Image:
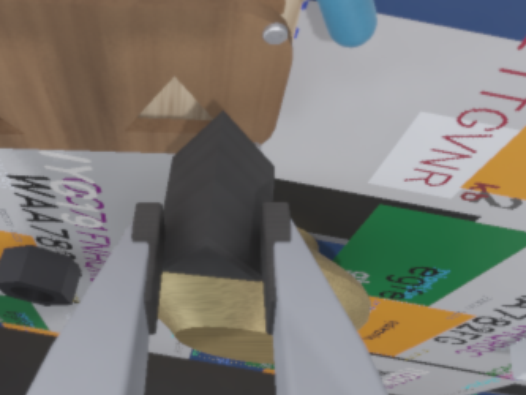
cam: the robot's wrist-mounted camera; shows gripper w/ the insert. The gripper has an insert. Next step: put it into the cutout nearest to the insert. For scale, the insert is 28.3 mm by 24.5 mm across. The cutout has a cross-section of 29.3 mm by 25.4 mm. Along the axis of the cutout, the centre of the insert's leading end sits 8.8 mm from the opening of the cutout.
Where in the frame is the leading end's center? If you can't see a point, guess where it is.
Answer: (223, 142)
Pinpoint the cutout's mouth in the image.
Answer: (175, 116)
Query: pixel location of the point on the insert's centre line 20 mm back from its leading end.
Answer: (215, 211)
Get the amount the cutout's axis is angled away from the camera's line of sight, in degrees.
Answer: 56
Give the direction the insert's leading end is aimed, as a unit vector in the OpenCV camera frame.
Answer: [0.11, -0.87, 0.48]
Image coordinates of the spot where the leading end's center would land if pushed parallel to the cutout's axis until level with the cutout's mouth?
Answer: (223, 114)
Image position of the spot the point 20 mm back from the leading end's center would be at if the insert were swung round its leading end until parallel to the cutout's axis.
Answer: (223, 212)
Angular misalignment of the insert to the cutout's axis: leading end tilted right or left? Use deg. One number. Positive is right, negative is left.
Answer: 6
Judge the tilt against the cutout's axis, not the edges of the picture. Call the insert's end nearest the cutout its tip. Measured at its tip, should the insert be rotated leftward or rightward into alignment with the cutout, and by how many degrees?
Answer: Leftward, 6°
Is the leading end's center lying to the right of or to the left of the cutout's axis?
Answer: right
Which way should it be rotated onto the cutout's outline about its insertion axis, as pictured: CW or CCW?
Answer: CW
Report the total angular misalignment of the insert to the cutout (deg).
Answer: 6
